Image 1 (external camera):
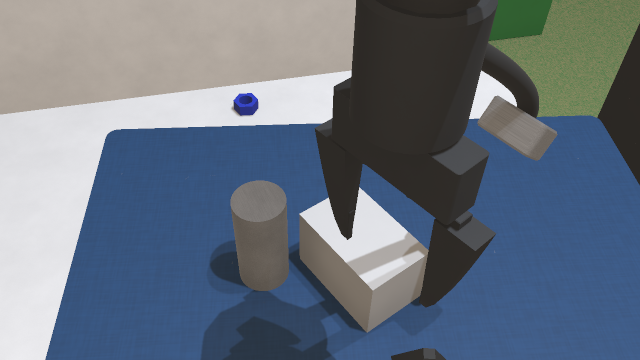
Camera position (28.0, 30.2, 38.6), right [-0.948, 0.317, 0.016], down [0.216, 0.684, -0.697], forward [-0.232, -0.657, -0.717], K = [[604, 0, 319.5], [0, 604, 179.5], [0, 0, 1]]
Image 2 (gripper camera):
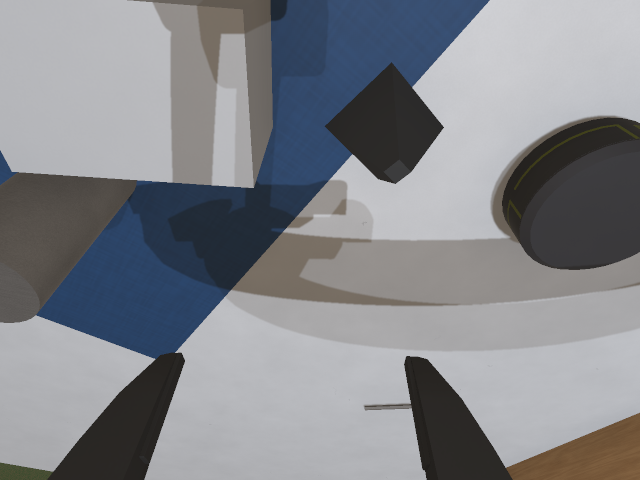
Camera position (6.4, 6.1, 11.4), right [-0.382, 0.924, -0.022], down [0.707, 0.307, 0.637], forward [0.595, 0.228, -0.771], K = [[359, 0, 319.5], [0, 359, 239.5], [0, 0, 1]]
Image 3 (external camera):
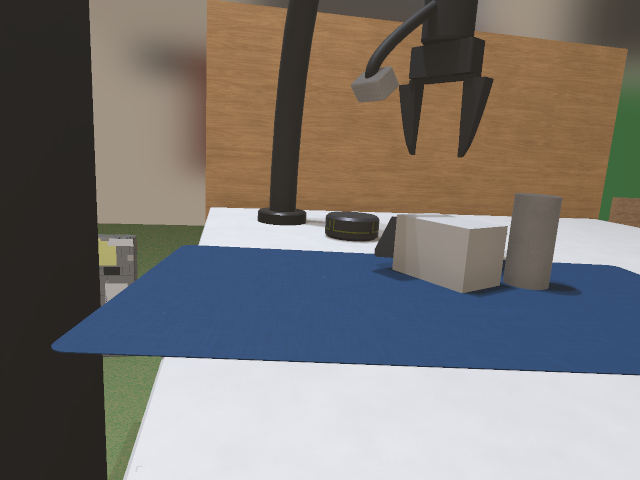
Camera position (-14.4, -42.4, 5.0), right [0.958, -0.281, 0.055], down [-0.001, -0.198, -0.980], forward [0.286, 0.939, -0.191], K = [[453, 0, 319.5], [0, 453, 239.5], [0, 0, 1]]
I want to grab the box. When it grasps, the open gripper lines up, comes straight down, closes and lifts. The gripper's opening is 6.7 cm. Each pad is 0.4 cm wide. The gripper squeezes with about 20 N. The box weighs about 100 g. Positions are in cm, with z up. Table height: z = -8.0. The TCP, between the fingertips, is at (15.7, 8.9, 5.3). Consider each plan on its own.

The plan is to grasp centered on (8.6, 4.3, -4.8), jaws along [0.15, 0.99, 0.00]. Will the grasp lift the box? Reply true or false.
false

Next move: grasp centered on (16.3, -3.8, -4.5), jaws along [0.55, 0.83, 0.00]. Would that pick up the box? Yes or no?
No

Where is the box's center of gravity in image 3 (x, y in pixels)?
(446, 248)

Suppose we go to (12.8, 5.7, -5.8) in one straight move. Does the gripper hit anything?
Yes.

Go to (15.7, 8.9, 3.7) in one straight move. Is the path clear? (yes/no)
yes

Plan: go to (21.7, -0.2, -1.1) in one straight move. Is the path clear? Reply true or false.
false
